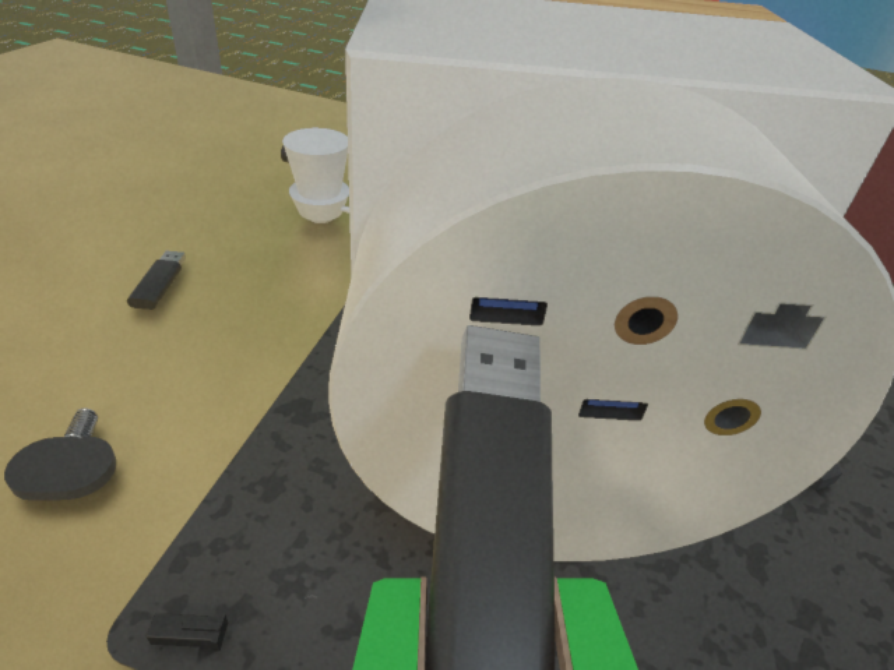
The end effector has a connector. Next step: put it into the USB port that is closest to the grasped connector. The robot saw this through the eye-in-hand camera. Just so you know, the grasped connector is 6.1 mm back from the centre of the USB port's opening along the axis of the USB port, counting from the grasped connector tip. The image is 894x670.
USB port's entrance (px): (508, 311)
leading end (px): (500, 336)
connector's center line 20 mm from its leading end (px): (496, 455)
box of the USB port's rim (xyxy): [468, 296, 548, 326]
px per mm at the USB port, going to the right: 6.0
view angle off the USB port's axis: 38°
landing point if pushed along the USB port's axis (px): (498, 313)
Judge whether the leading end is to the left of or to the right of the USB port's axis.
left
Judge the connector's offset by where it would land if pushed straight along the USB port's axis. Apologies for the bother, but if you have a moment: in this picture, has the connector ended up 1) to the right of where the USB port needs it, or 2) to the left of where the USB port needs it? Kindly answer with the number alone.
2
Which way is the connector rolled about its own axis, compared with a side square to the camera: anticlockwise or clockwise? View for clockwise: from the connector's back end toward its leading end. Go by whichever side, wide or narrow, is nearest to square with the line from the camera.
clockwise
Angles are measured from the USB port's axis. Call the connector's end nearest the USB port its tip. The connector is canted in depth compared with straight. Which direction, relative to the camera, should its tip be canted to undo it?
Away from the camera
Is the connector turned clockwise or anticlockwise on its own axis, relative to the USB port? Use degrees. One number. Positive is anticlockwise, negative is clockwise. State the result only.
-7
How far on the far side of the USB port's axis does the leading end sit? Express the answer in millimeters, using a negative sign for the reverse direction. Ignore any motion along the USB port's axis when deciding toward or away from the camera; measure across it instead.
0.1
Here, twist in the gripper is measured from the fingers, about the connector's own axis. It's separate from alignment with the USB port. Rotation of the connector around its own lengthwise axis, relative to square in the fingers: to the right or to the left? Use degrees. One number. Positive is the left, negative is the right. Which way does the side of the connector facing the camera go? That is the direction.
-11
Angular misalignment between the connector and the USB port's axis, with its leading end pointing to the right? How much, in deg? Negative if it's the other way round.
6
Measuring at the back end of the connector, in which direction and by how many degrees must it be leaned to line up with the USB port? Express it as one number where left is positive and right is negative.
-6°
